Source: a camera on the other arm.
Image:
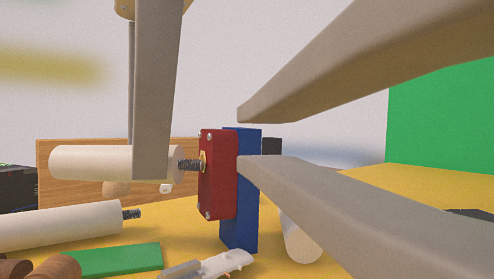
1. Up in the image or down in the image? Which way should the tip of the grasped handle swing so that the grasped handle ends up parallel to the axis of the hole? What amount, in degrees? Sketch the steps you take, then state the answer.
Tip at (202, 165)
50 mm back along its center line: (141, 163)
If it were straight, that would be at (134, 167)
The difference has a component of 3.5 px up in the image
At about 1.33 px/mm, that's 3.5 / 1.33 = 2.6 mm
Its back end leans asin(2.6 / 50) = 3° that way, so its tip points down in the image
So: up, 3°
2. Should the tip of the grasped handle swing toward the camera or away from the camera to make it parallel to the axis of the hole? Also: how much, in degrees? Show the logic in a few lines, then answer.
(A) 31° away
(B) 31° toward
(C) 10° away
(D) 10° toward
If it were straight, the grasped handle would be seen about 74° from end-on
It's seen about 105° from end-on
Its back end leans 105 - 74 = 31° away from the camera, so its tip points toward the camera
So: A
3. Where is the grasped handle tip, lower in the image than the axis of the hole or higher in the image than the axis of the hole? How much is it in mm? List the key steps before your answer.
Tip at (202, 165), hole at (202, 161)
Gap along the axis ≈ 2.5 mm
Pushed straight in, it lands at (205, 165)
Its miss has a component of 3.7 px down in the image
Scale that way ≈ 1.25 px/mm
Offset = 3.7 / 1.25 = 3.0 mm
So: lower, 3.0 mm
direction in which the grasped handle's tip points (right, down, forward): [0.99, 0.01, -0.11]
